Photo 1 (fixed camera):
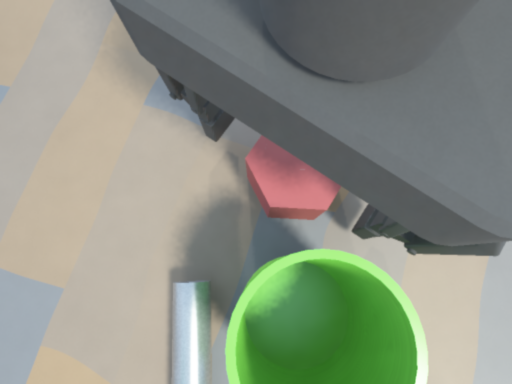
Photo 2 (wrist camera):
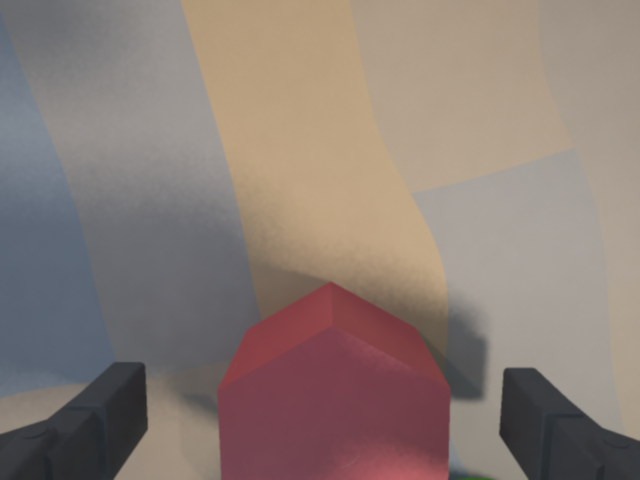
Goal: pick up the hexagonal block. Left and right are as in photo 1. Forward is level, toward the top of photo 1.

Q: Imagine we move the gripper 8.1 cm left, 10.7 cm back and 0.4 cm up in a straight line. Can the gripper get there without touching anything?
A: No
